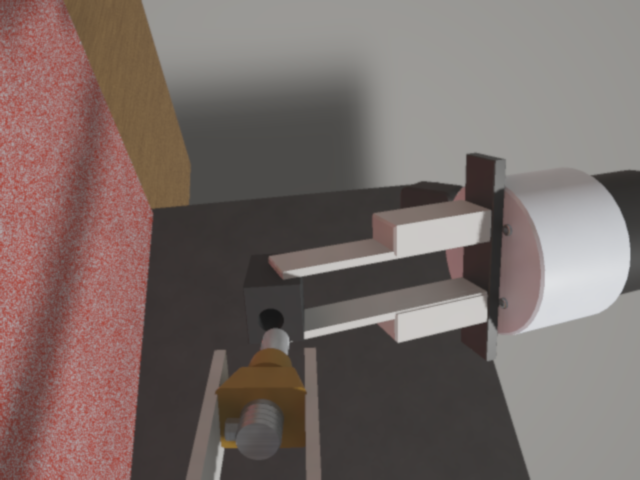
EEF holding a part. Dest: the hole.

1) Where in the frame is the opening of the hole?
(270, 320)

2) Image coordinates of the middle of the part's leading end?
(276, 340)

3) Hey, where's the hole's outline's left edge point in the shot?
(257, 319)

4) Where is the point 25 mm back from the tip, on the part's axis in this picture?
(268, 380)

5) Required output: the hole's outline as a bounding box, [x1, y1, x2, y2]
[257, 308, 284, 332]

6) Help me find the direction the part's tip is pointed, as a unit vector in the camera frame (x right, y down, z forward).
[0.01, -0.29, 0.96]

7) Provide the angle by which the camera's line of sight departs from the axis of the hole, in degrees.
26

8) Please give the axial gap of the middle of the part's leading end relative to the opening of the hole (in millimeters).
27

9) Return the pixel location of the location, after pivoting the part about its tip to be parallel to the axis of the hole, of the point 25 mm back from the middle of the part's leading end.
(272, 382)

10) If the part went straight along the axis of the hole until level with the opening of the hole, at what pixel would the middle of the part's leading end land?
(279, 305)

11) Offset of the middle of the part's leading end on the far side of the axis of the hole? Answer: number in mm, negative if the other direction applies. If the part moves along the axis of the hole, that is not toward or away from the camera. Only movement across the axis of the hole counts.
-6

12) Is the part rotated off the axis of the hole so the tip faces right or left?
Right

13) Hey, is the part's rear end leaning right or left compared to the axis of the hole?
Left

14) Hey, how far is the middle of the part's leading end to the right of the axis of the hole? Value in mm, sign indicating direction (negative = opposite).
3

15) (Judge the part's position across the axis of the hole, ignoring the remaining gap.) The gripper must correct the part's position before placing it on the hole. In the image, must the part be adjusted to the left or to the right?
To the left
